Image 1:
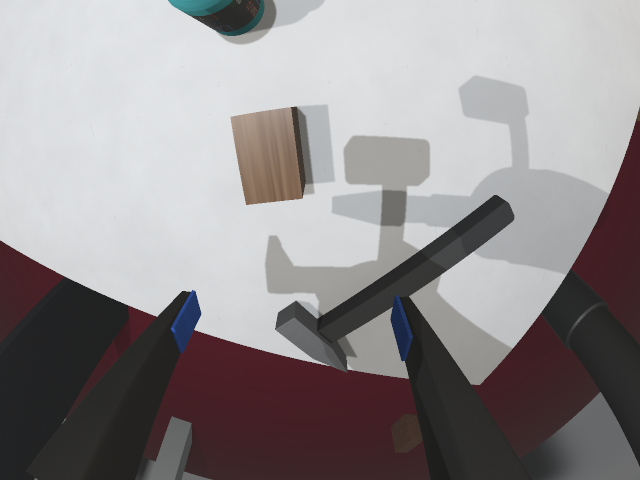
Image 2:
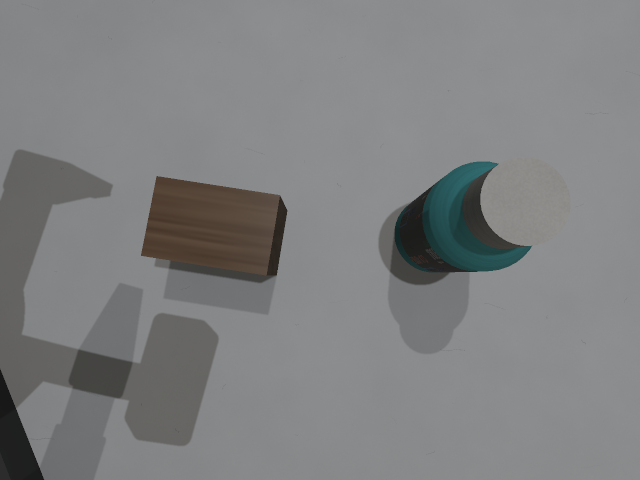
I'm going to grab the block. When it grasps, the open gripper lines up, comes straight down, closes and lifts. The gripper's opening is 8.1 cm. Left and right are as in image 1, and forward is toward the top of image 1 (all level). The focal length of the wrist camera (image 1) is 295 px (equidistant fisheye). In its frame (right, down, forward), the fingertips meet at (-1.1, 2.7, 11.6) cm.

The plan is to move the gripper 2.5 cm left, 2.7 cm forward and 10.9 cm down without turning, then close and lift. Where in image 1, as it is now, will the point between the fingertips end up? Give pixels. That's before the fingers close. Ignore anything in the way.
(269, 174)

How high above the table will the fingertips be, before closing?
1.8 cm

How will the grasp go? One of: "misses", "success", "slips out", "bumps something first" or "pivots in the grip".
success

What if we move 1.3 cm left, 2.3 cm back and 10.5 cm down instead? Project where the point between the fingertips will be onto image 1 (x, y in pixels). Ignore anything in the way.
(288, 240)

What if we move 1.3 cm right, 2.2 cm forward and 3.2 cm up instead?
(328, 319)

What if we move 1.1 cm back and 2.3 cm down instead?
(297, 294)

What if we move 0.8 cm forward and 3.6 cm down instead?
(298, 247)
